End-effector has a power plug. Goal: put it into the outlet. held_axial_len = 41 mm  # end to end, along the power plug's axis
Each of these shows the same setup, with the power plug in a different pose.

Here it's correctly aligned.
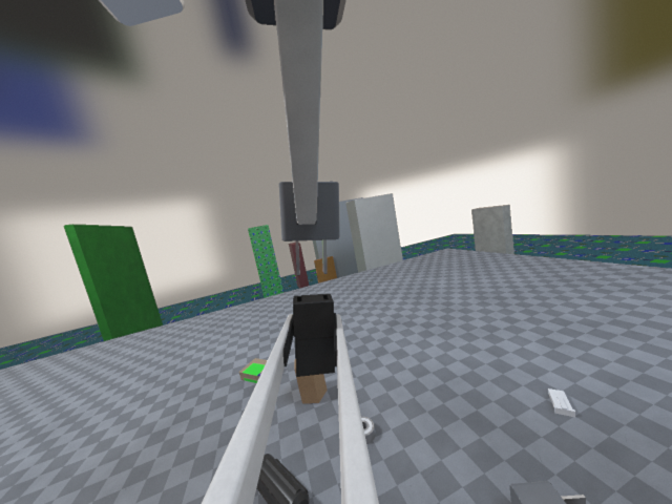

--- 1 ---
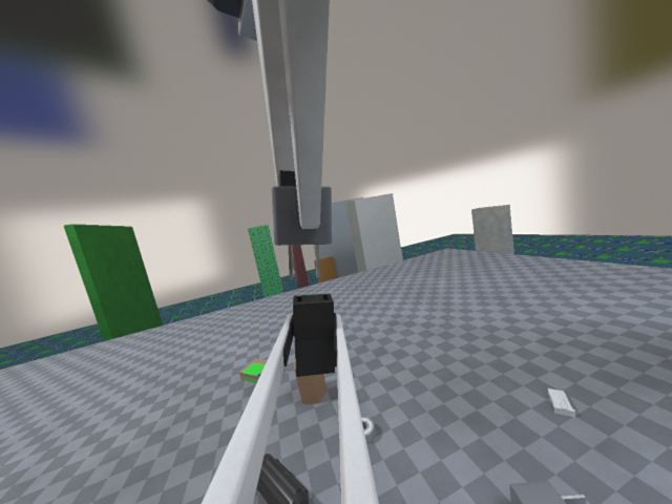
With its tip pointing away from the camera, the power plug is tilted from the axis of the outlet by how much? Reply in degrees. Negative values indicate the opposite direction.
0
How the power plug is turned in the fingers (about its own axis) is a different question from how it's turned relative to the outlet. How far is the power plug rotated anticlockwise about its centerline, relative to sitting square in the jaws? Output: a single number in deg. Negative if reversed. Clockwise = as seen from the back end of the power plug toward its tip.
-22
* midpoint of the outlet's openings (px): (312, 298)
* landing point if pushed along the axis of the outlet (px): (305, 298)
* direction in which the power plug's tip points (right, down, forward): [0.01, 0.99, 0.14]

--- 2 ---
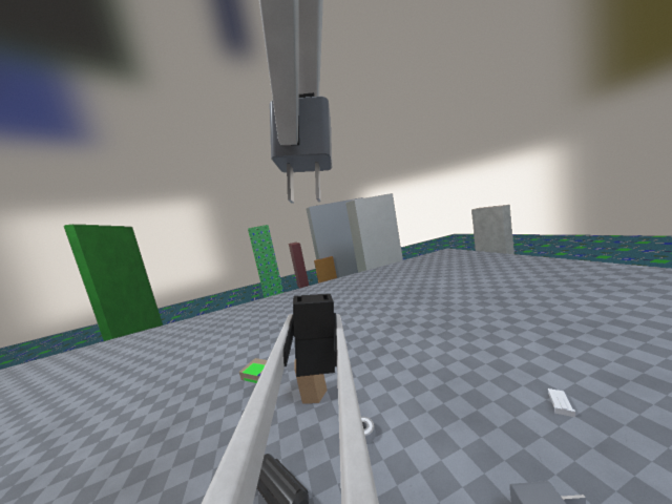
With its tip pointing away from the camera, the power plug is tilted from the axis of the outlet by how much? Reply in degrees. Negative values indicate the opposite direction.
-9
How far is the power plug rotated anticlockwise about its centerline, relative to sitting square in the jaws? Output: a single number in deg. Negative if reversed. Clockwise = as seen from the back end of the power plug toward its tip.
9
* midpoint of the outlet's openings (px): (312, 298)
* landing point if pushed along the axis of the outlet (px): (308, 298)
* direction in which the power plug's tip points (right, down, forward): [0.03, 1.00, -0.01]

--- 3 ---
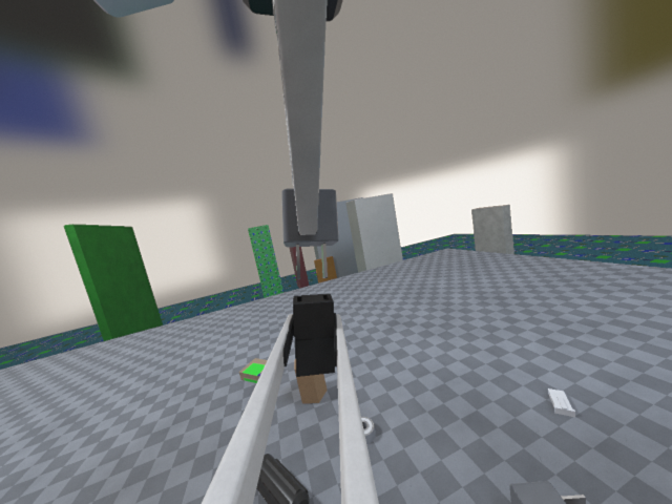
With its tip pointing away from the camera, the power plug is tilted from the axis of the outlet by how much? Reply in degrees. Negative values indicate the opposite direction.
-14
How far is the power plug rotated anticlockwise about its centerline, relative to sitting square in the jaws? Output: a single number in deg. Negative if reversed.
0
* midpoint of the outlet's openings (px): (312, 298)
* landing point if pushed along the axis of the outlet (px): (312, 298)
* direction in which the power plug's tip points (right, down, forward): [0.05, 0.99, -0.09]

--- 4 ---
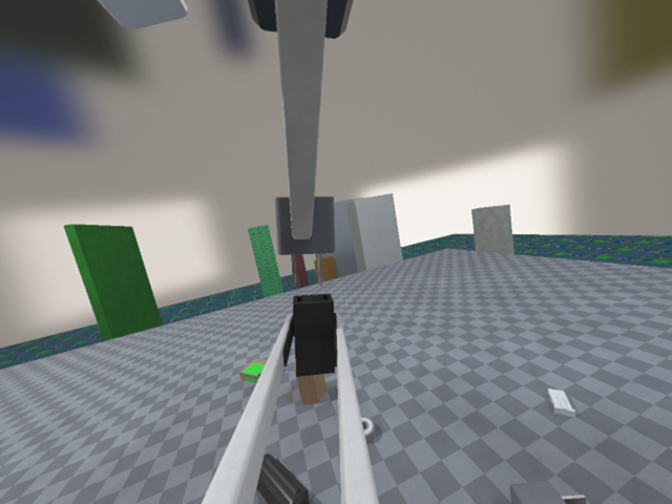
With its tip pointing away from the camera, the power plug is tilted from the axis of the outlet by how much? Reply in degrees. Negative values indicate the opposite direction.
0
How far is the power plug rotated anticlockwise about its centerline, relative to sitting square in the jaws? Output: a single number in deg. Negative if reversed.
0
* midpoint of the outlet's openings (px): (312, 298)
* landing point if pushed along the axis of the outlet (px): (308, 297)
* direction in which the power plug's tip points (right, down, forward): [0.02, 0.99, 0.15]

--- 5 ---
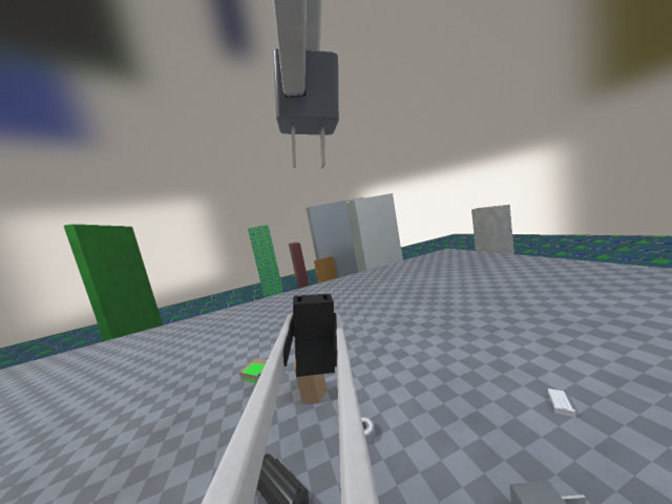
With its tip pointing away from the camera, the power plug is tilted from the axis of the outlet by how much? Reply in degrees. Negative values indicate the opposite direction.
0
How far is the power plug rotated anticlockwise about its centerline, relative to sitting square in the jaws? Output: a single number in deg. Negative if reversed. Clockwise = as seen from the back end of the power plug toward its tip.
14
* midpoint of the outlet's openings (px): (312, 298)
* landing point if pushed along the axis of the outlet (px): (313, 298)
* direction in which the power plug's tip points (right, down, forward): [0.02, 0.99, 0.15]
